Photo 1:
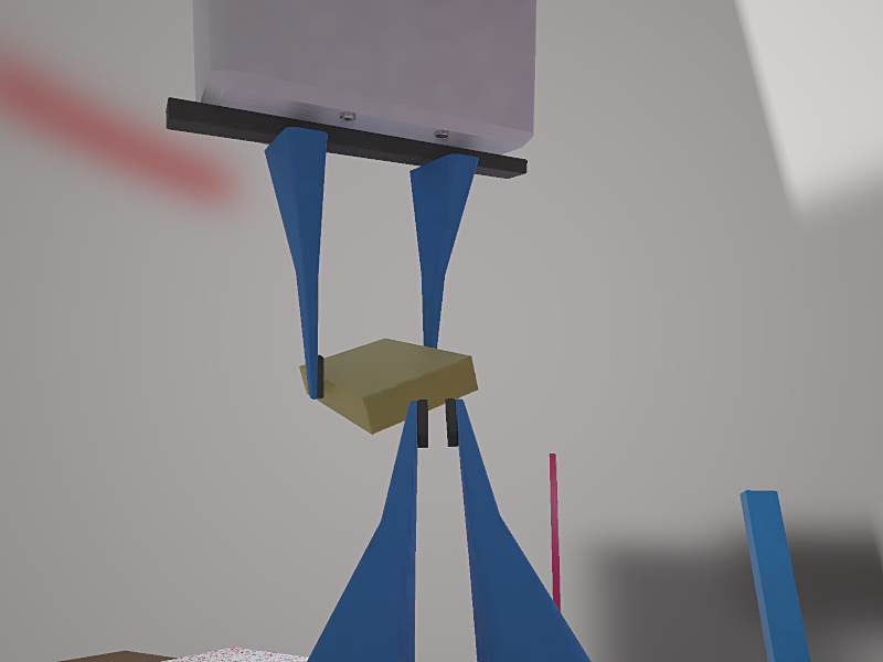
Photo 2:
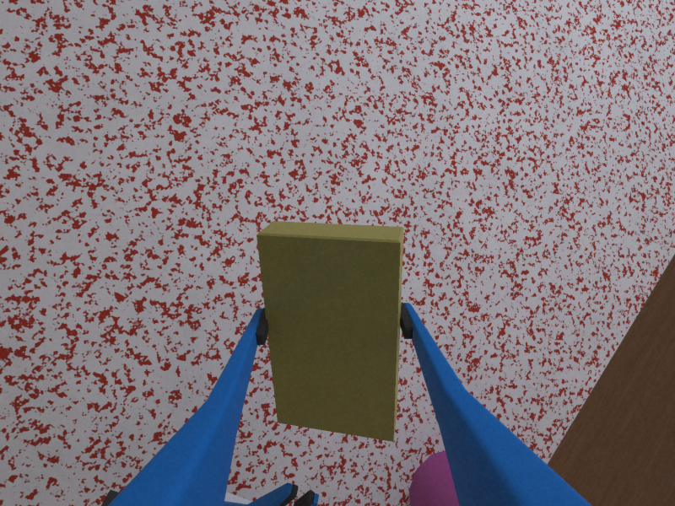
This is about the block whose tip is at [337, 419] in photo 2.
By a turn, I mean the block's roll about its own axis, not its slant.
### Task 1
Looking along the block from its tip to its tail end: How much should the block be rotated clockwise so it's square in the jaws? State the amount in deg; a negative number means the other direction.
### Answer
14.6
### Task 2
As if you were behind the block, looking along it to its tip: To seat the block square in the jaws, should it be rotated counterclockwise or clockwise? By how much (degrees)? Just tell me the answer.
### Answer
Counterclockwise, 14.6 degrees
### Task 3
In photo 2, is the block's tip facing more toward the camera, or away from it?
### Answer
Away
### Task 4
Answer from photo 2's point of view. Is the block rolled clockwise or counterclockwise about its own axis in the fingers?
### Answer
Clockwise
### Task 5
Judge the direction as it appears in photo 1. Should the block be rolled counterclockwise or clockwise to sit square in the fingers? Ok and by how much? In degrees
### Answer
Clockwise, 14.6 degrees
